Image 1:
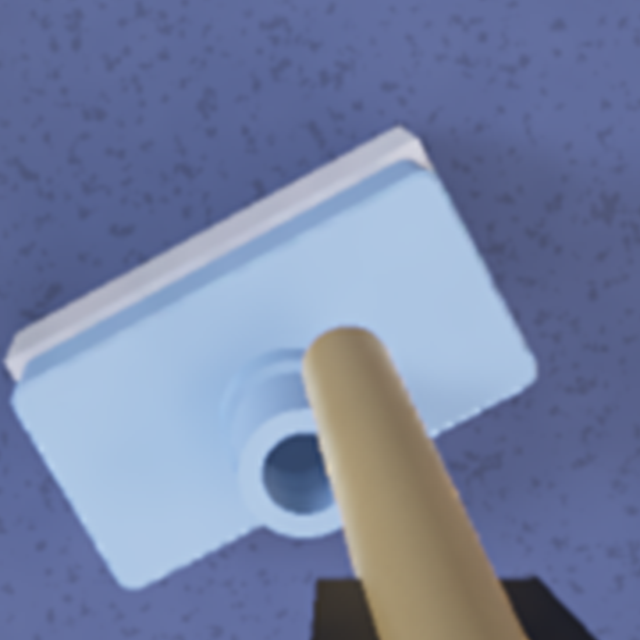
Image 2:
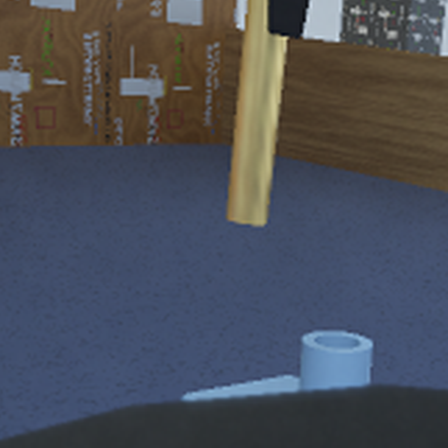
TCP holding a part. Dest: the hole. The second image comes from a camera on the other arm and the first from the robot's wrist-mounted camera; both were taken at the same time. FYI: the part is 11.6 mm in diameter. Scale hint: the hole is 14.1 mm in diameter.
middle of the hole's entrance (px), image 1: (305, 473)
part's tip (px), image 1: (347, 367)
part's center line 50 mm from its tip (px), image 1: (420, 566)
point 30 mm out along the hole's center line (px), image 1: (328, 560)
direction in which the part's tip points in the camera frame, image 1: [0.00, -0.21, 0.98]
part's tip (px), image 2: (246, 220)
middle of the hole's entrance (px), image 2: (337, 341)
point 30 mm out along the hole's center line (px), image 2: (345, 244)
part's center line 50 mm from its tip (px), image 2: (265, 38)
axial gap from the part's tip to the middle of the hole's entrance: 35 mm
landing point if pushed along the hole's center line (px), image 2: (240, 337)
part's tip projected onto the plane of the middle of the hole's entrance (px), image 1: (316, 297)
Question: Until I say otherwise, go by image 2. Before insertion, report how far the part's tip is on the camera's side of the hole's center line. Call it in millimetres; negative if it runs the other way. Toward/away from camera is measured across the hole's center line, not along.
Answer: +3
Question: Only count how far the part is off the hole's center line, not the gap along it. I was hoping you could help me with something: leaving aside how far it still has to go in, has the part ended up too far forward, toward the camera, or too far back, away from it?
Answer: forward
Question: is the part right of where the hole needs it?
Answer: no
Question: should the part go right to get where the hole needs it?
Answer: yes
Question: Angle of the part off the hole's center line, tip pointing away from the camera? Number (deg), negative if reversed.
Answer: 0
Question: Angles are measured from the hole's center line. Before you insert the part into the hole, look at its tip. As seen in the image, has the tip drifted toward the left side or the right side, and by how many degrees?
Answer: The left side, 3 degrees
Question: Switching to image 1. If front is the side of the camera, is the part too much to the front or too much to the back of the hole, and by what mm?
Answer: Too much to the front, 27 mm.
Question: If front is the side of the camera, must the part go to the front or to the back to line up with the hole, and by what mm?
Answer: To the back, 27 mm.
